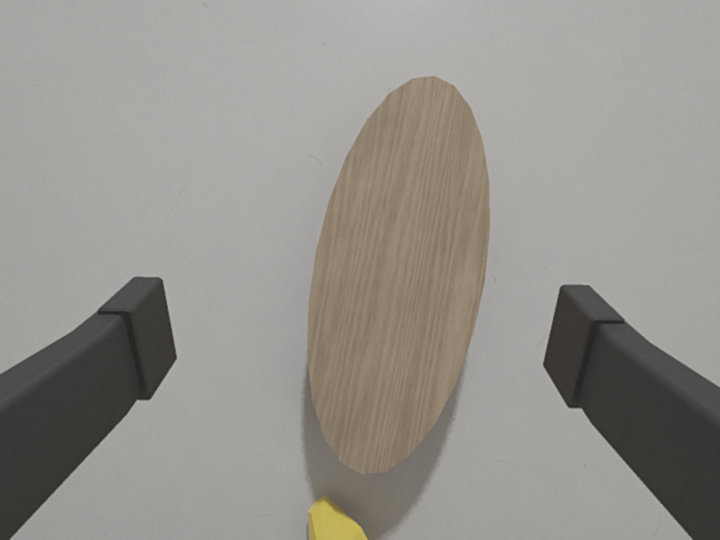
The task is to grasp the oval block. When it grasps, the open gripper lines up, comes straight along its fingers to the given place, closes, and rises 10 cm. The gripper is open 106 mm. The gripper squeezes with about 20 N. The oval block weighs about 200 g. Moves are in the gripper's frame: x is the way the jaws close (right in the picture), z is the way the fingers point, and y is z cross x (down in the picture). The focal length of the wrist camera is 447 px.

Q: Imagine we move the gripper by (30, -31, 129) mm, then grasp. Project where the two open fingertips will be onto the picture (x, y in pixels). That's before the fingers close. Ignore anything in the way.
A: (318, 140) and (524, 143)

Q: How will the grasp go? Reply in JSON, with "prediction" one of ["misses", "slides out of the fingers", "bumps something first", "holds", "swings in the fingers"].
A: {"prediction": "holds"}

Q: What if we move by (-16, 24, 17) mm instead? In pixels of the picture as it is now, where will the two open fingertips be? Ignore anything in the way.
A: (156, 354) and (470, 360)

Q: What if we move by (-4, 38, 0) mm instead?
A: (178, 424) and (516, 430)

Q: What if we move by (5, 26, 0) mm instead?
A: (201, 394) and (551, 401)

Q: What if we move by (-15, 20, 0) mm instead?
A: (131, 377) and (487, 384)

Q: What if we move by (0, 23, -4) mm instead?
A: (177, 396) and (540, 403)

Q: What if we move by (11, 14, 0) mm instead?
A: (216, 363) and (579, 370)

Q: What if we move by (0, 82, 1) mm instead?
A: (208, 516) and (505, 522)
